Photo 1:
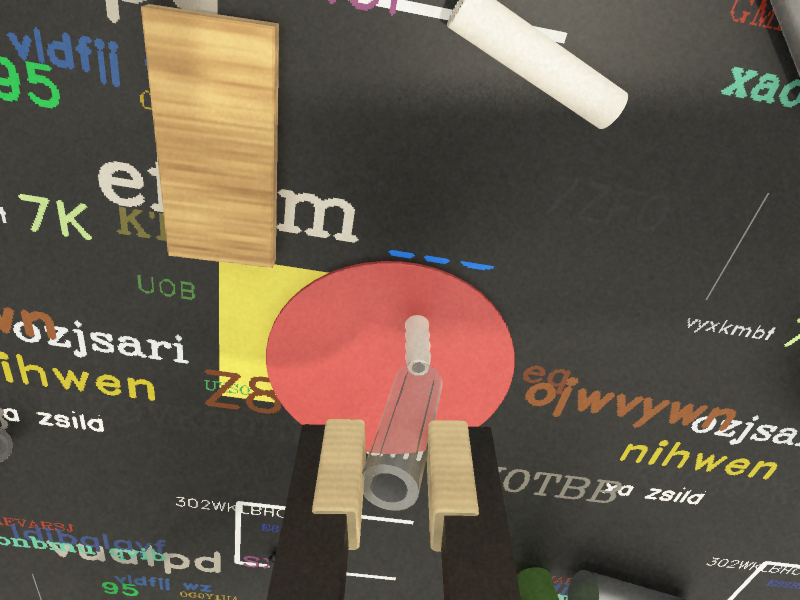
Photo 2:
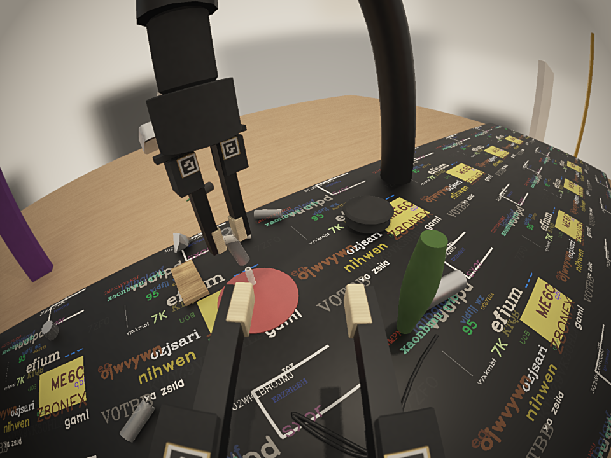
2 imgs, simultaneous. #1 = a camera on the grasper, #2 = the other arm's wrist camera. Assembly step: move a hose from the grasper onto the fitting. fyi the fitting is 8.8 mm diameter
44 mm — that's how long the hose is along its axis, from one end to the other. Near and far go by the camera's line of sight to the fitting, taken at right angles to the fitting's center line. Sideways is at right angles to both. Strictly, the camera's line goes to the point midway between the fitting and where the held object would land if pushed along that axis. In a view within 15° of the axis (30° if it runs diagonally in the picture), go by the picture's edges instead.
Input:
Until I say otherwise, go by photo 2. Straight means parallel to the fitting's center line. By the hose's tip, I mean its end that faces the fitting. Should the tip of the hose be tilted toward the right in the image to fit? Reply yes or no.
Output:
no

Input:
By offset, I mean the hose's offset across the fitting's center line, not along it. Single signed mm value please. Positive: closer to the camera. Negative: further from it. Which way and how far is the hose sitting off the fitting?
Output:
-3

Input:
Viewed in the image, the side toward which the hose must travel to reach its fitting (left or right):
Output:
Right

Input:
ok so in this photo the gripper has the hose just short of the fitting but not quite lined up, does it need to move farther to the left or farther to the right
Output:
farther to the right
